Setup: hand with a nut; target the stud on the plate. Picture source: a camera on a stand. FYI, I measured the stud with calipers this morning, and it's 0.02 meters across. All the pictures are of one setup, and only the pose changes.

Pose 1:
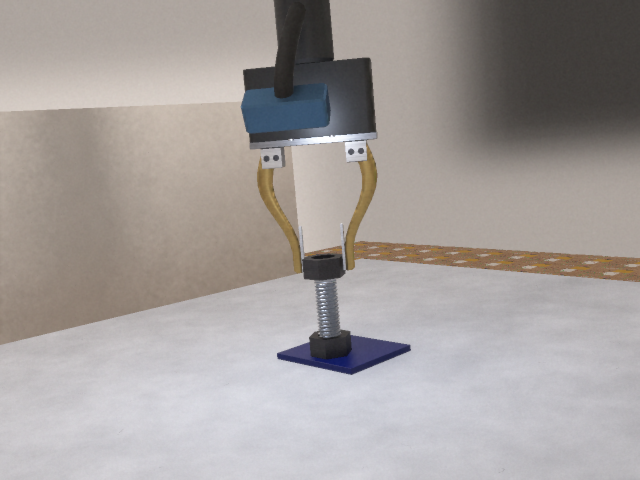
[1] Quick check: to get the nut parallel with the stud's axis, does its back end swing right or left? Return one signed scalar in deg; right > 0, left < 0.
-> 0
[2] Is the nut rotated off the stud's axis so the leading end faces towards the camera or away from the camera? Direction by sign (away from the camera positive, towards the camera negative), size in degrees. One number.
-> 0
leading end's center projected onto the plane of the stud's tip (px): (325, 280)
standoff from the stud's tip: 3.1 mm

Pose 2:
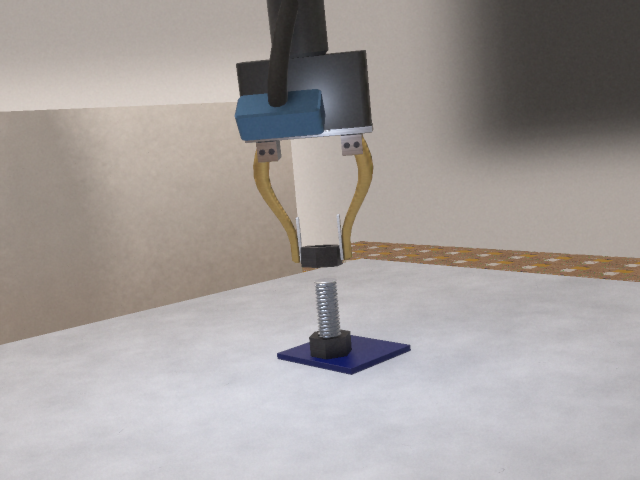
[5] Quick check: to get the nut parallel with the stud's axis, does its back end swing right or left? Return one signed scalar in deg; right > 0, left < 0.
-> -2
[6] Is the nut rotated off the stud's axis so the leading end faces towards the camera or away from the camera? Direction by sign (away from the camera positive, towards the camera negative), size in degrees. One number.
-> -4
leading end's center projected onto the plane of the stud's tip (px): (323, 277)
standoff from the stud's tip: 10.5 mm

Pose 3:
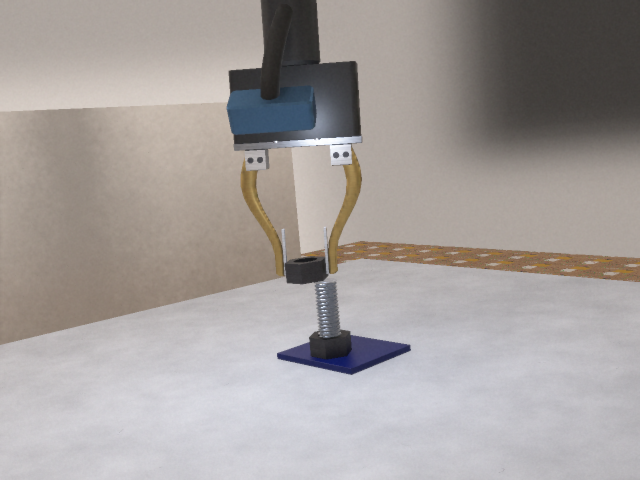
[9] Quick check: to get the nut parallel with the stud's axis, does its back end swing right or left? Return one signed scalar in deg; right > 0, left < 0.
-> 2
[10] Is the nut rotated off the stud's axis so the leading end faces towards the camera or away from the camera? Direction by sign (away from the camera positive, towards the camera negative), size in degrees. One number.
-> 0
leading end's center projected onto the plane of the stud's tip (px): (308, 282)
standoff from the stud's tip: 2.0 mm

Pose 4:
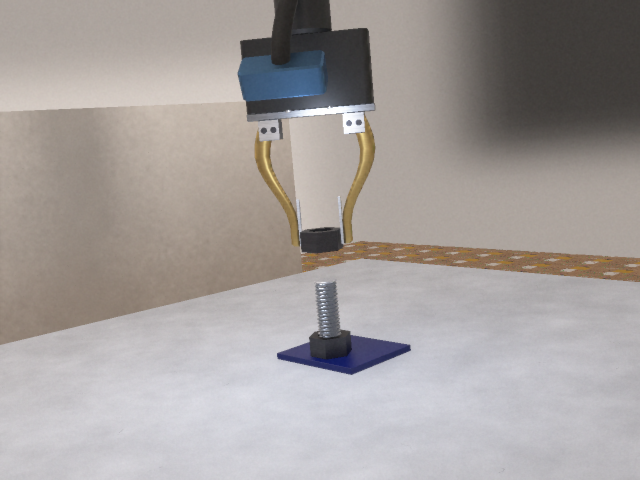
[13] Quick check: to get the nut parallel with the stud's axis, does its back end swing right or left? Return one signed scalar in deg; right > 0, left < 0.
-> 0
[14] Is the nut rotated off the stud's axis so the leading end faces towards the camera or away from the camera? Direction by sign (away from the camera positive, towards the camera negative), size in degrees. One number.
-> 0
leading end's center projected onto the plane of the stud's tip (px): (325, 280)
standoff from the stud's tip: 26.1 mm

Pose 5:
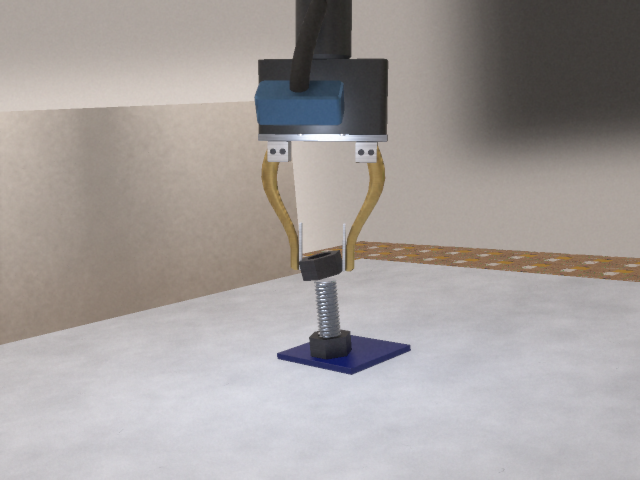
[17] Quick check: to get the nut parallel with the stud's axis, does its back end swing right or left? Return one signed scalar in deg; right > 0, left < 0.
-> 9
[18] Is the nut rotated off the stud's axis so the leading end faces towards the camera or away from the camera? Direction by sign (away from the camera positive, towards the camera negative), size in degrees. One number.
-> -1
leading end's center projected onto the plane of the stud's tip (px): (324, 281)
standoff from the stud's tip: 5.3 mm

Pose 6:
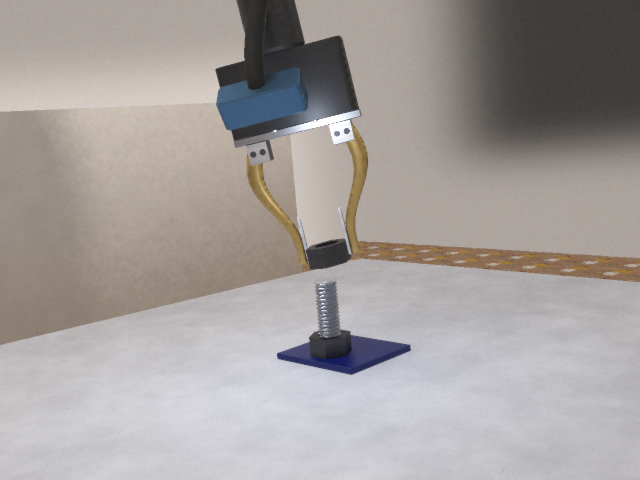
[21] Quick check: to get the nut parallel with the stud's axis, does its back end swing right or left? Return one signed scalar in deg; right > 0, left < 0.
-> 9
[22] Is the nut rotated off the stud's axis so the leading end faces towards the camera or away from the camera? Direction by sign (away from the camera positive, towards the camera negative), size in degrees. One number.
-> 0
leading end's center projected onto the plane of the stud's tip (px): (332, 281)
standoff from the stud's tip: 15.3 mm

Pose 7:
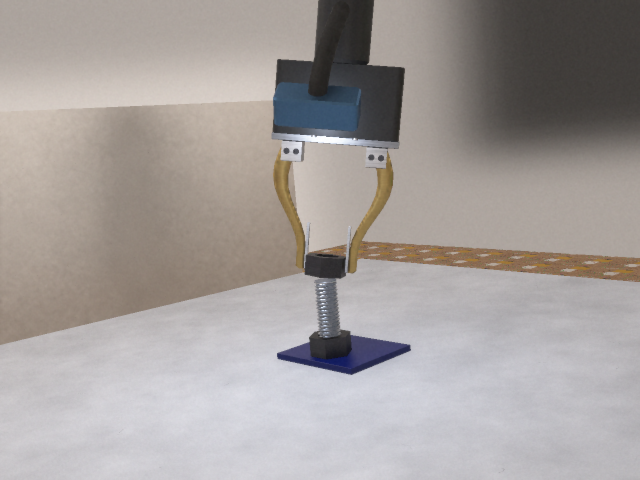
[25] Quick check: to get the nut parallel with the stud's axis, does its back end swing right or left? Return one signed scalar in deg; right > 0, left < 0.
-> -10
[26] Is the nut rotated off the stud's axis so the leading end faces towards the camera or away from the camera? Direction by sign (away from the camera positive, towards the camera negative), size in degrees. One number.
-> -3
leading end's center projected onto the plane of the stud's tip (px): (325, 279)
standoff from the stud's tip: 3.3 mm

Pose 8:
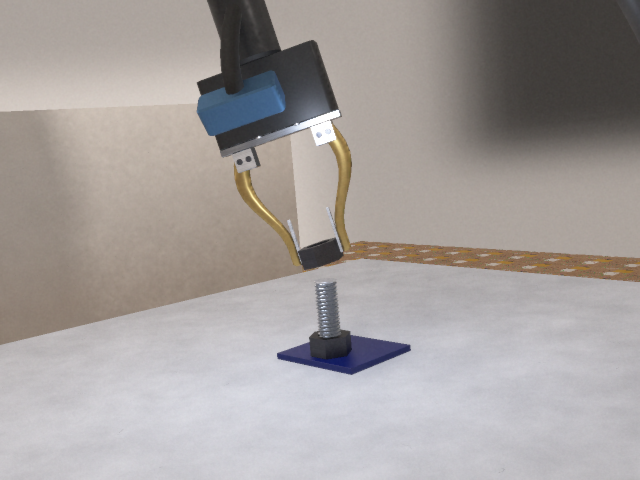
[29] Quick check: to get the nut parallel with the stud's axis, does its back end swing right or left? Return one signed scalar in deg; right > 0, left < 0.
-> 14
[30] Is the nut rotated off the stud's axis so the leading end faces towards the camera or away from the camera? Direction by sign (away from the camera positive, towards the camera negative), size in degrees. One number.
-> -3
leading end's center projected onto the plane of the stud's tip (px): (325, 279)
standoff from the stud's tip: 14.4 mm
